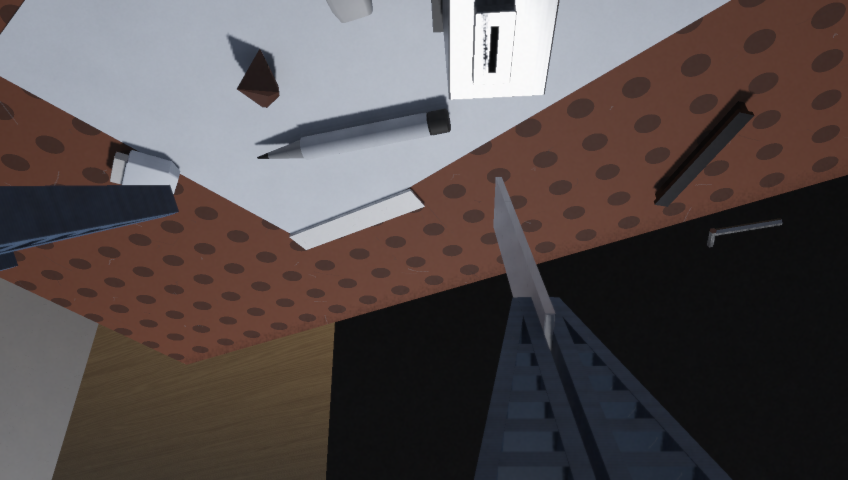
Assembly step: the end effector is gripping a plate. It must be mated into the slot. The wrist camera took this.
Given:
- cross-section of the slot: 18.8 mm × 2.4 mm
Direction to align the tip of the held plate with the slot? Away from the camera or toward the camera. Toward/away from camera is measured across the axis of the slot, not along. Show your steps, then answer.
Tip at (497, 202), slot at (493, 50)
Gap along the axis ≈ 34.7 mm
Pushed straight in, it lands at (488, 131)
Its miss has a component of 78.4 px away from the camera
Scale that way ≈ 2.1 px/mm
Offset = 78.4 / 2.1 = 37.3 mm
=> Toward
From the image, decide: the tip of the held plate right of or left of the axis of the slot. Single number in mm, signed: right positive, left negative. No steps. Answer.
-5.6
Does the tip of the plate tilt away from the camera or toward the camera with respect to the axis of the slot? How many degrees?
Away, 32°
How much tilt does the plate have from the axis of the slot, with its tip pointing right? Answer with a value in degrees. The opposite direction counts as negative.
-4
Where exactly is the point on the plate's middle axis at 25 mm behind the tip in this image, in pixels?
(506, 228)
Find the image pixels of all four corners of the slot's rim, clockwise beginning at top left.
(491, 26), (498, 26), (495, 72), (488, 73)
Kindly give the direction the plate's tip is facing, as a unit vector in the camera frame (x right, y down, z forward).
[0.00, -0.39, 0.92]
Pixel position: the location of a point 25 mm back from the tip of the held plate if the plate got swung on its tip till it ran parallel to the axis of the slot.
(504, 261)
